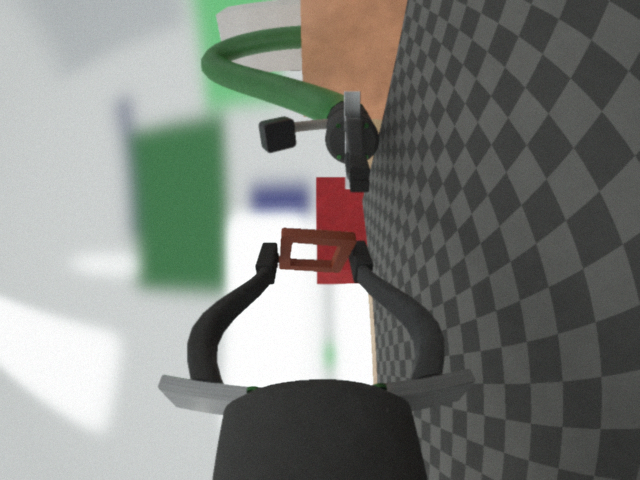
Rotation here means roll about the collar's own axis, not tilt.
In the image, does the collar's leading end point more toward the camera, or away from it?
Away

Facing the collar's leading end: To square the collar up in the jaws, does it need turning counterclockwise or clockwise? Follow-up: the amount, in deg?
Clockwise, 9 degrees
